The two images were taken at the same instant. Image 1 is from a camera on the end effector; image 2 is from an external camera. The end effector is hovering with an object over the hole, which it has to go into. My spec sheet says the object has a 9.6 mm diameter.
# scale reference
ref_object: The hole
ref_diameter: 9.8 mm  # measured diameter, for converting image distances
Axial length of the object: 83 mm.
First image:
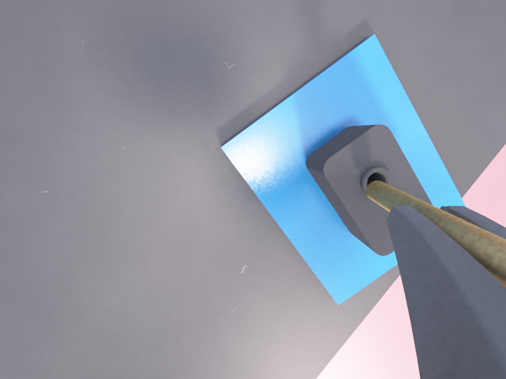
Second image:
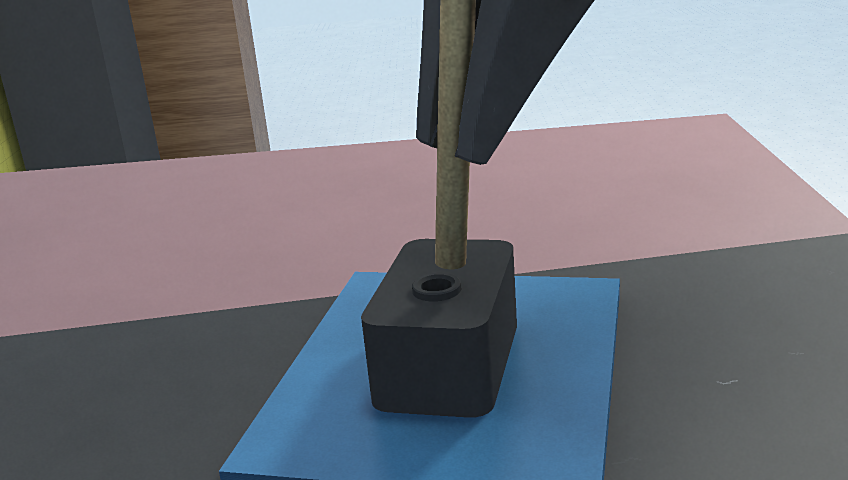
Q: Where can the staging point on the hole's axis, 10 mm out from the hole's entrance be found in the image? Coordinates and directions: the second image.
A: (433, 253)
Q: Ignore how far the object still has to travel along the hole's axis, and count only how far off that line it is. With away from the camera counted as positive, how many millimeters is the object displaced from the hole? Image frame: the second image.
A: -1.9 mm
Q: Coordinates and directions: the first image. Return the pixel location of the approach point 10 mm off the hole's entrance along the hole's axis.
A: (389, 186)
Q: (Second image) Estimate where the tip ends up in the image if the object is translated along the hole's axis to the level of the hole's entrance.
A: (452, 284)
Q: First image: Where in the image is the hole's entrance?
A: (377, 182)
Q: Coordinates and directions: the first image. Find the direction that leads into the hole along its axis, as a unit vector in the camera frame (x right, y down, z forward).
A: [-0.10, -0.20, 0.97]
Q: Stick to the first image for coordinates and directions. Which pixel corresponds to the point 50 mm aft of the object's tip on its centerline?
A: (452, 233)
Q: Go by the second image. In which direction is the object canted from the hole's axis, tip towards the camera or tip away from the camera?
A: Away
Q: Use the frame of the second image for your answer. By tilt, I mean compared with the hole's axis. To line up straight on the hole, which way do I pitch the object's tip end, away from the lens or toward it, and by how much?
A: Toward the lens, 3°
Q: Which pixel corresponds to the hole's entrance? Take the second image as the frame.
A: (436, 282)
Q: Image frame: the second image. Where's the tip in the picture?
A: (450, 262)
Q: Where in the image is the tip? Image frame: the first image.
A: (376, 190)
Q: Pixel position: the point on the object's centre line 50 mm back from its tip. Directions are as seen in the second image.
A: (455, 104)
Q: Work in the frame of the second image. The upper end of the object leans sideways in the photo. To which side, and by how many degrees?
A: Right, 5°
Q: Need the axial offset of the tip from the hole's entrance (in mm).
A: 7.5 mm
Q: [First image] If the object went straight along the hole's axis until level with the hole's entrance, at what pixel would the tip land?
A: (368, 187)
